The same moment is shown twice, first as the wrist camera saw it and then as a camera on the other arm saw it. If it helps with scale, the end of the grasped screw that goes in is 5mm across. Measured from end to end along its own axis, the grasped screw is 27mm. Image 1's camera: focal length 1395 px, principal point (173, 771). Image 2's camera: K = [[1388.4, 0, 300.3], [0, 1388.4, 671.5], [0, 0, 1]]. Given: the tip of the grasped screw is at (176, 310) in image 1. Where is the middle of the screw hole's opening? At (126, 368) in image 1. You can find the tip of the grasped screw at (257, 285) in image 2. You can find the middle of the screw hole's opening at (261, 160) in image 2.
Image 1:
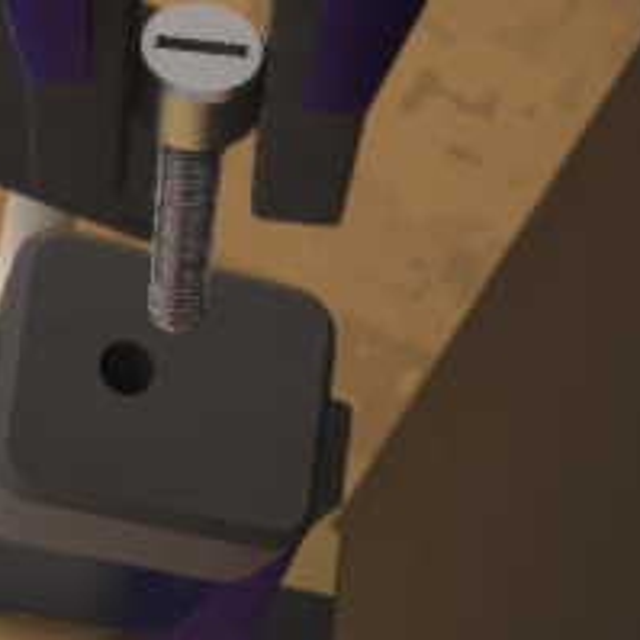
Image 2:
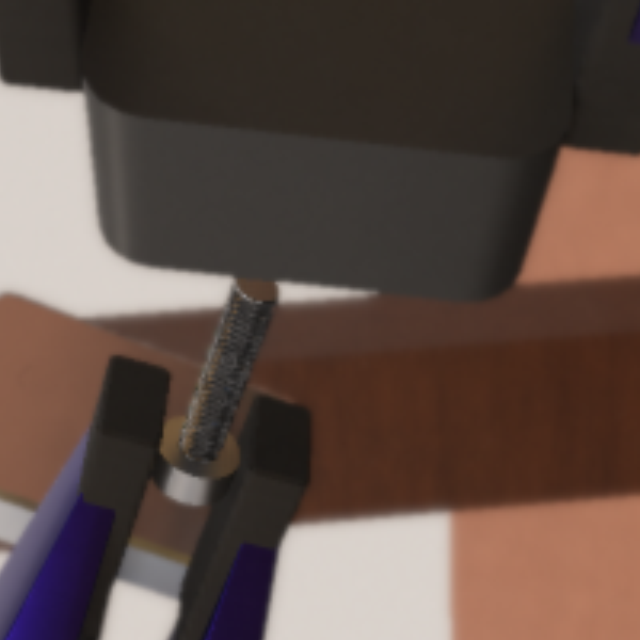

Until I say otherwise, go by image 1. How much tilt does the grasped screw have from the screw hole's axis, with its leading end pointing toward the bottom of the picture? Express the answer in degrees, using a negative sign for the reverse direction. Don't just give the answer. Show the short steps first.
Leading end at (176, 310)
20 mm back along its center line: (194, 127)
If it were straight, that would be at (249, 205)
The difference has a component of 79.6 px toward the top of the picture
At about 13.01 px/mm, that's 79.6 / 13.01 = 6.1 mm
Its tail end leans asin(6.1 / 20) = 18° that way, so its leading end points toward the bottom of the picture
Answer: 18
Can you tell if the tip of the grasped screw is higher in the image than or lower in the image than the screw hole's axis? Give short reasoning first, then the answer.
Leading end at (176, 310), screw hole at (126, 368)
Gap along the axis ≈ 18.6 mm
Pushed straight in, it lands at (126, 382)
Its miss has a component of 14.6 px toward the bottom of the picture
Scale that way ≈ 9.71 px/mm
Offset = 14.6 / 9.71 = 1.5 mm
Answer: Lower
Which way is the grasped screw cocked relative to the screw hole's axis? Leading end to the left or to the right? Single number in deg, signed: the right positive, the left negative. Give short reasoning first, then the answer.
Leading end at (176, 310)
20 mm back along its center line: (194, 127)
If it were straight, that would be at (249, 205)
The difference has a component of 50.5 px to the left
At about 13.0 px/mm, that's 50.5 / 13.0 = 3.9 mm
Its tail end leans asin(3.9 / 20) = 11° that way, so its leading end points to the right
Answer: 11
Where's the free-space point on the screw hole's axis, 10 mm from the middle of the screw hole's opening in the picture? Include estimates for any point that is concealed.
(152, 330)
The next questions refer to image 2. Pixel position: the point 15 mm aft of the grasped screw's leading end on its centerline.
(216, 398)
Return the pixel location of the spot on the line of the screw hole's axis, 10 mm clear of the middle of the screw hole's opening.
(257, 239)
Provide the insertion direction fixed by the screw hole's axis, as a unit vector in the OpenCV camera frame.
[0.06, -0.38, -0.92]
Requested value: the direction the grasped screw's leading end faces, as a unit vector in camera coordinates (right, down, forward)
[0.31, -0.59, -0.75]
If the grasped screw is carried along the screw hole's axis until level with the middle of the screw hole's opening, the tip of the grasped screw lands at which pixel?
(264, 147)
